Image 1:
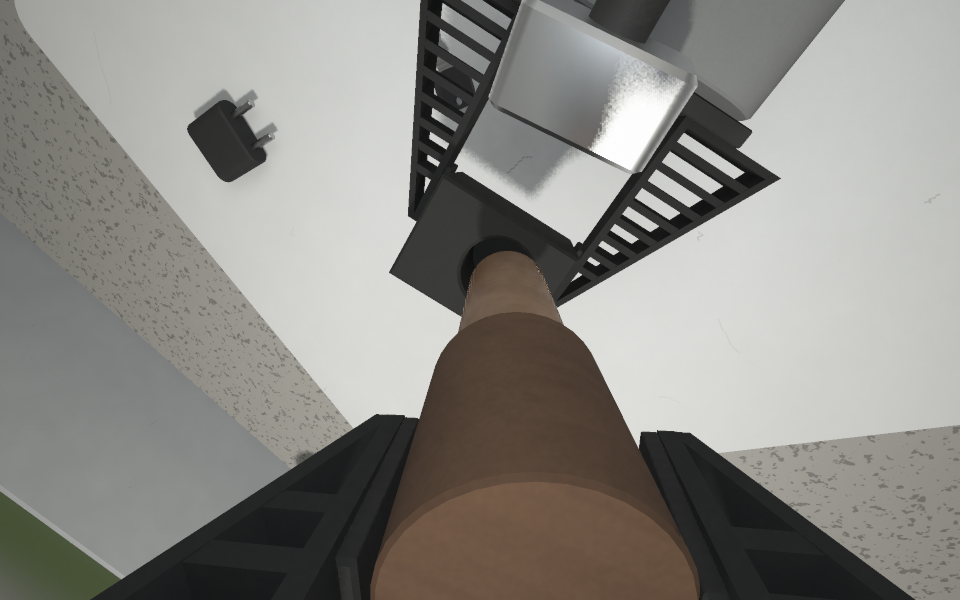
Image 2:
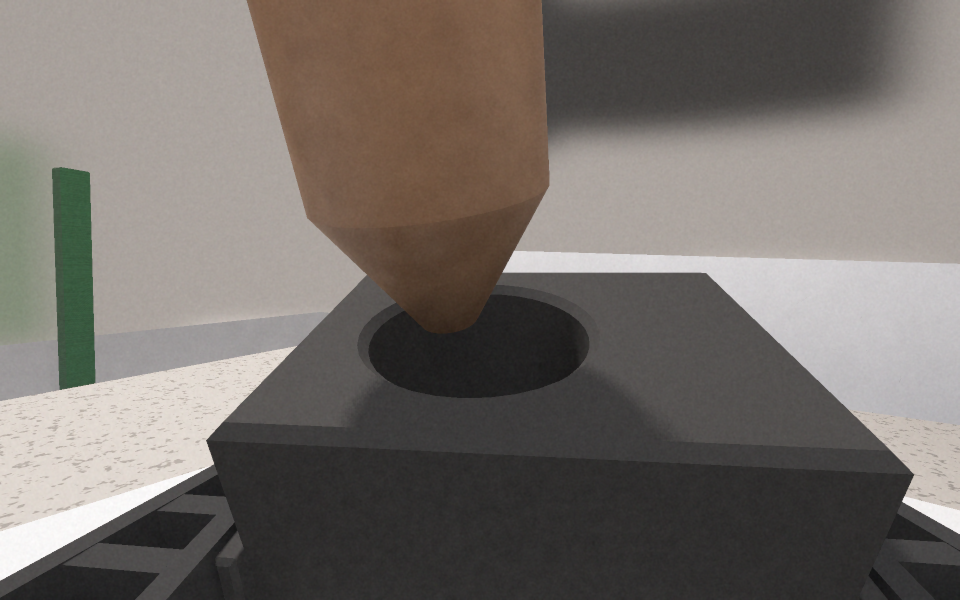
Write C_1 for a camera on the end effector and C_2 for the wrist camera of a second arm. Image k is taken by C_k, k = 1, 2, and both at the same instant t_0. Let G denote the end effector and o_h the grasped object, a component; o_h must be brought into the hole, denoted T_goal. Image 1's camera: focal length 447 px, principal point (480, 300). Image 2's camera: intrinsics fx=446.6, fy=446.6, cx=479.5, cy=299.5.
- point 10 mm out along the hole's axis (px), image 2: (474, 243)
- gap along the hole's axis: 1.8 mm
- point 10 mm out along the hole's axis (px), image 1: (494, 282)
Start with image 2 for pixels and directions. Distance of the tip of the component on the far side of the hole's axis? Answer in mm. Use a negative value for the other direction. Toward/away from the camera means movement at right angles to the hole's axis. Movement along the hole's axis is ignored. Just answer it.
-1.1
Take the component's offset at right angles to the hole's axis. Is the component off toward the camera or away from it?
toward
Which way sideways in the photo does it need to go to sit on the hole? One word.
right
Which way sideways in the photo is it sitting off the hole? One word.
left
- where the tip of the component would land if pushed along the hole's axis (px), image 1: (506, 276)
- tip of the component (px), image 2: (449, 319)
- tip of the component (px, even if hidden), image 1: (506, 277)
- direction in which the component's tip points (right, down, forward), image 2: [0.11, 0.90, 0.42]
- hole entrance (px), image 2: (478, 327)
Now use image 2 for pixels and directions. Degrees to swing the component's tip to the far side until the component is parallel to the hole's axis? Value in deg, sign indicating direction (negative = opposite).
-1
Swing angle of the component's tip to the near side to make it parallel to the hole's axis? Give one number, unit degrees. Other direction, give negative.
1
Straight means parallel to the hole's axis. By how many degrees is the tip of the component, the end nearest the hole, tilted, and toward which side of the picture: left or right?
4° to the right
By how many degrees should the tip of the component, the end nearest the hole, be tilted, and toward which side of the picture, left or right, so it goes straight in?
4° to the left
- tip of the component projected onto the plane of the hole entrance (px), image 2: (450, 333)
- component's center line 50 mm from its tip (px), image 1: (510, 332)
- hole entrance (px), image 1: (496, 275)
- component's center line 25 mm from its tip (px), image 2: (409, 65)
